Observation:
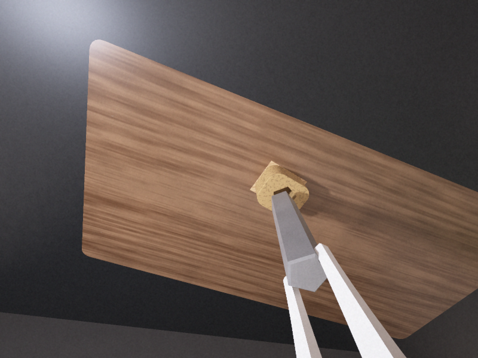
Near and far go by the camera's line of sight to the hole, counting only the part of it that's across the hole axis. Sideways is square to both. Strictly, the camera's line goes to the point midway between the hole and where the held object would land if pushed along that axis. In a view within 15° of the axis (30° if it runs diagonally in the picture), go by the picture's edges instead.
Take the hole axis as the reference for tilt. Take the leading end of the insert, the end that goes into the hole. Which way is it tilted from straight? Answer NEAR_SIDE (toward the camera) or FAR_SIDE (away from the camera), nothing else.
FAR_SIDE

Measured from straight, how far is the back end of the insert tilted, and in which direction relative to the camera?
10°, toward the camera

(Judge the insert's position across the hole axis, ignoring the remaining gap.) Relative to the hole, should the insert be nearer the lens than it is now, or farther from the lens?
Farther

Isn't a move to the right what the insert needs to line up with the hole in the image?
Yes
